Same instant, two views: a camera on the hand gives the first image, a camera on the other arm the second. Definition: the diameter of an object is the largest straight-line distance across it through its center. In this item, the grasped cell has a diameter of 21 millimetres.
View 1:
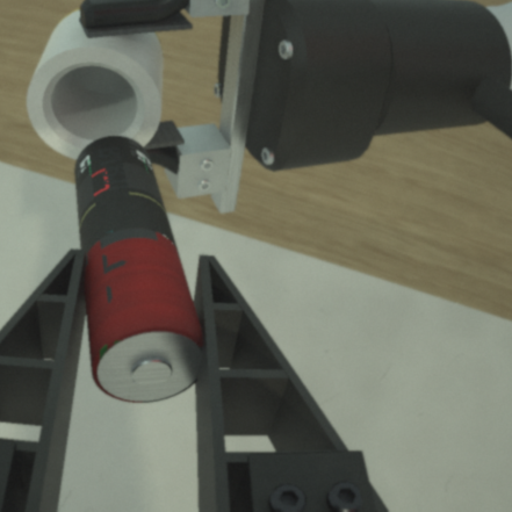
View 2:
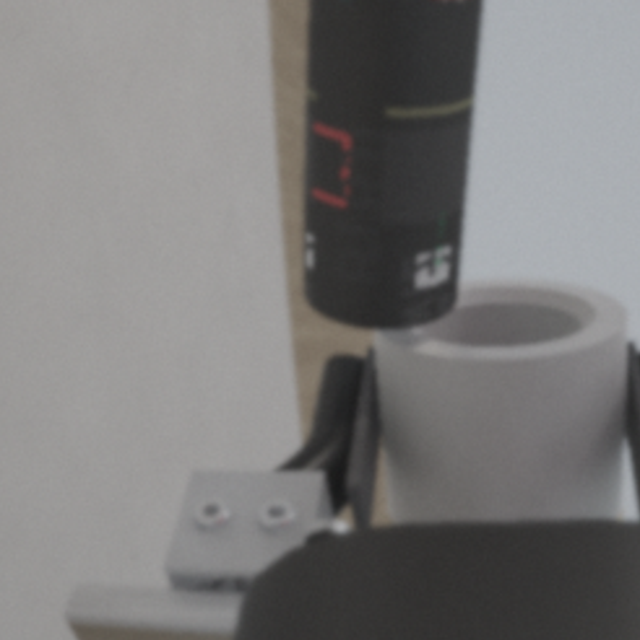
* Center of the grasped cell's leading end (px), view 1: (112, 169)
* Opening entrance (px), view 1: (93, 108)
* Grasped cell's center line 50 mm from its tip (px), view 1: (136, 293)
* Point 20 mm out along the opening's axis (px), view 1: (83, 151)
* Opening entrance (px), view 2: (500, 313)
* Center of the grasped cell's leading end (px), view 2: (380, 293)
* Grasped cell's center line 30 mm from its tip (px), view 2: (391, 78)
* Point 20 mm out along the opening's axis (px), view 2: (496, 174)
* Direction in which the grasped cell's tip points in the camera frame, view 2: [-0.09, 0.89, 0.44]
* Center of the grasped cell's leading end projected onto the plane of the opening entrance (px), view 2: (382, 329)
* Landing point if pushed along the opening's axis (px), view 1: (114, 158)
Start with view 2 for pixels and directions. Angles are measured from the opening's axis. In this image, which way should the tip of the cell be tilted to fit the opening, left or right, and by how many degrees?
Right, 6 degrees
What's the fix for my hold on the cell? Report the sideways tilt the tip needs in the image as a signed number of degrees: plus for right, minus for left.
6°
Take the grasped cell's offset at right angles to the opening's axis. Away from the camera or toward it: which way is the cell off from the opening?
toward
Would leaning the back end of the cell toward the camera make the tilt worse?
Yes
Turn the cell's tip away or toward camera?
toward
